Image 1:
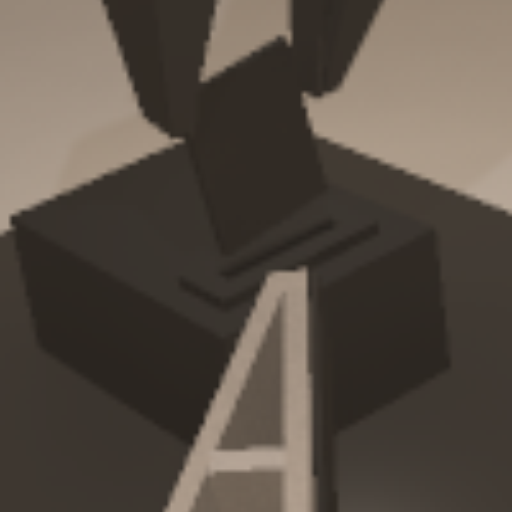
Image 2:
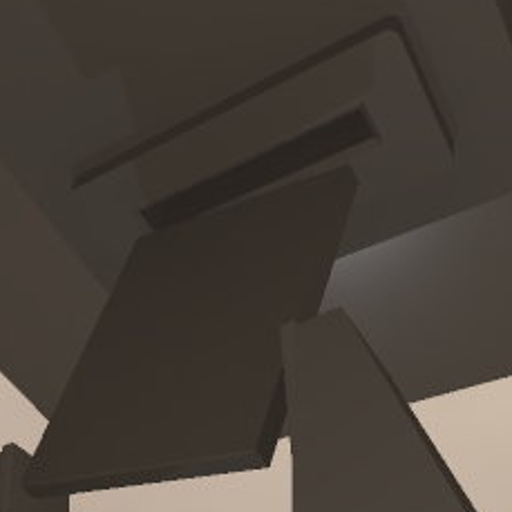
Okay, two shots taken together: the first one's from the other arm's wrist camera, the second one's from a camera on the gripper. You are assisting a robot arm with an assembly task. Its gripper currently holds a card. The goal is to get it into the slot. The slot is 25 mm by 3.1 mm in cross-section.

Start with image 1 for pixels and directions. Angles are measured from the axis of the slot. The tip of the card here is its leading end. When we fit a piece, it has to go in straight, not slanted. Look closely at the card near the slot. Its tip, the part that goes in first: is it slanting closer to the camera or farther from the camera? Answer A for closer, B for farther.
B

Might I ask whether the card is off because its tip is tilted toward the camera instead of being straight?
No

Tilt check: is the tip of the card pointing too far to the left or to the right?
right
